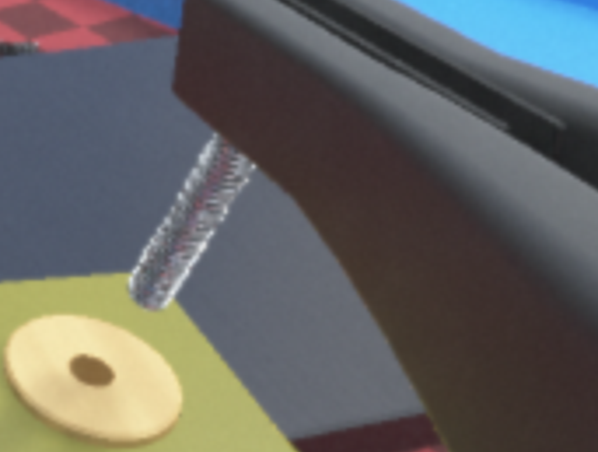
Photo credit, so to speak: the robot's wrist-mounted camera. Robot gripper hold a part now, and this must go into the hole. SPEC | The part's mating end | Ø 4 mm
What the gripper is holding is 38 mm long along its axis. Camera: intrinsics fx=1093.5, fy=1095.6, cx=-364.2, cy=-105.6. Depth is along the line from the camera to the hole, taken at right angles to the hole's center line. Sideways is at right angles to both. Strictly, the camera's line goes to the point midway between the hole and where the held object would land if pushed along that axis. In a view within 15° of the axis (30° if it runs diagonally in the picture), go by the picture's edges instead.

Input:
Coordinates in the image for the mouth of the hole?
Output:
x=91, y=370

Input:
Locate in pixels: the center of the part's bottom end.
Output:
x=146, y=294

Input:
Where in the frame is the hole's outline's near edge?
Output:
x=88, y=385

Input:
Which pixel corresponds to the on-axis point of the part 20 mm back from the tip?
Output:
x=214, y=181

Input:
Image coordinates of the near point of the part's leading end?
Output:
x=143, y=309

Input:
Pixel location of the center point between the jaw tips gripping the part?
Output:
x=246, y=26

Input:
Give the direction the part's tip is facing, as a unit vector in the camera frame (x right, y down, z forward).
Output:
[0.00, 0.75, 0.66]

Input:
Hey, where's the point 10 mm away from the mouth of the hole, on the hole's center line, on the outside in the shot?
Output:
x=103, y=292

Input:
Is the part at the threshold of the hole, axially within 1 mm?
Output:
No

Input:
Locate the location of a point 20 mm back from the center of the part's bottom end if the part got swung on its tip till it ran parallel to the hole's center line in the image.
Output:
x=176, y=124

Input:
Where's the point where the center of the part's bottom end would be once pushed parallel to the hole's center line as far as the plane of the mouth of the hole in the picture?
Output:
x=134, y=366

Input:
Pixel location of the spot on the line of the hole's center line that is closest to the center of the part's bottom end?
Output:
x=102, y=298

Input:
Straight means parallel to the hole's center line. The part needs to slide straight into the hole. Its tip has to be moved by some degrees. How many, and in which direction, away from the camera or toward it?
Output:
19 degrees, toward the camera.

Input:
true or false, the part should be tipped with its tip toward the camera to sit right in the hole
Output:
true

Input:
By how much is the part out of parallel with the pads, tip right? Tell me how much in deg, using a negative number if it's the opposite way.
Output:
0

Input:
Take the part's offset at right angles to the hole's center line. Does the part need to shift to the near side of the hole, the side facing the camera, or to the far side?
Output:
near

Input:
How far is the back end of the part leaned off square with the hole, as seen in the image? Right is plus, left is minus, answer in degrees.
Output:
11°

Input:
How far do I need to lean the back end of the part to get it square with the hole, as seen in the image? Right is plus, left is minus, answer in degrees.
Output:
-11°

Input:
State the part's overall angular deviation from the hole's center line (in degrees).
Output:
21 degrees
